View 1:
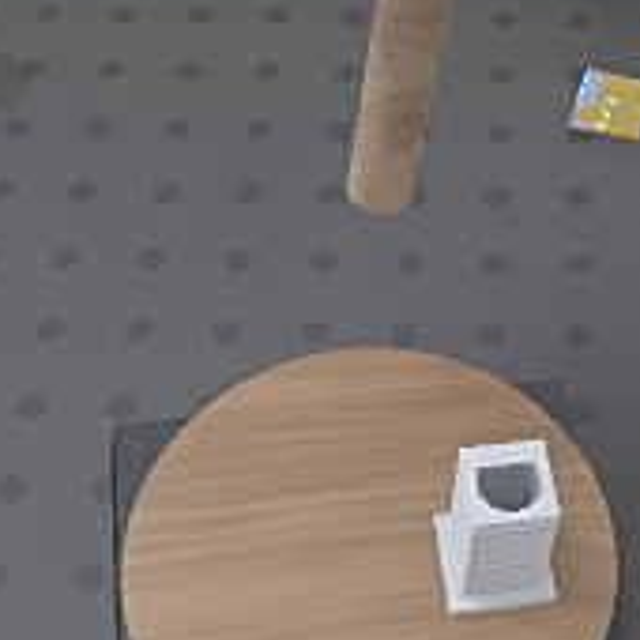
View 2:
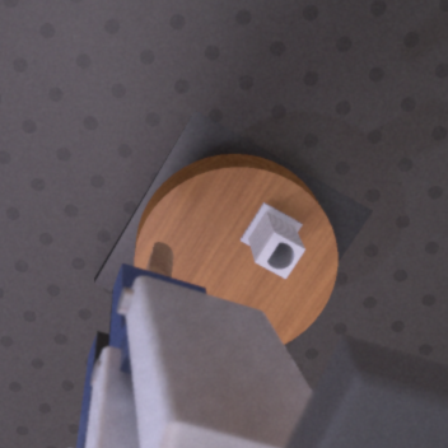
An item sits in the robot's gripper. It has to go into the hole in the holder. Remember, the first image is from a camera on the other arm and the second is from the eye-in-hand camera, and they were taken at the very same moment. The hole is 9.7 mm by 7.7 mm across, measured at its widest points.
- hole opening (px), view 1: (509, 481)
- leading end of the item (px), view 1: (379, 191)
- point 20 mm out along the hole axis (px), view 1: (523, 408)
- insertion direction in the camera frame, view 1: [-0.13, 0.59, 0.79]
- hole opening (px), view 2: (280, 255)
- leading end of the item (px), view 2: (158, 256)
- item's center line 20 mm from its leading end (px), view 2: (156, 270)
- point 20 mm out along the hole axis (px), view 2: (288, 278)
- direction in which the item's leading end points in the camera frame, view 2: [0.03, -0.18, 0.98]
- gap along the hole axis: 19.4 mm
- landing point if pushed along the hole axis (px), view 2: (159, 236)
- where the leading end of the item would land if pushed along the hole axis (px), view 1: (376, 271)
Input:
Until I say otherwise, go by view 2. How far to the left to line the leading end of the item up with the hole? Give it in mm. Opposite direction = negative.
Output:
-38.9
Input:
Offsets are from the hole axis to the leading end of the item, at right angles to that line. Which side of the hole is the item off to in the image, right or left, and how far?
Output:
Left, 38.9 mm
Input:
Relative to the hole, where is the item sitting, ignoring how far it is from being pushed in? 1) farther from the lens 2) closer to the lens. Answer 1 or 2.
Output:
2
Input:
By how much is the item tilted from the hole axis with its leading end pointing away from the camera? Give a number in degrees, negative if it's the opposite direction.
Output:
+9
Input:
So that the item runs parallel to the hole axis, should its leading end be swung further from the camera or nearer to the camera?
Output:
nearer
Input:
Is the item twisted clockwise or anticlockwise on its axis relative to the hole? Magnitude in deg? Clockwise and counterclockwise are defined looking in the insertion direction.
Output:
anticlockwise, 10°
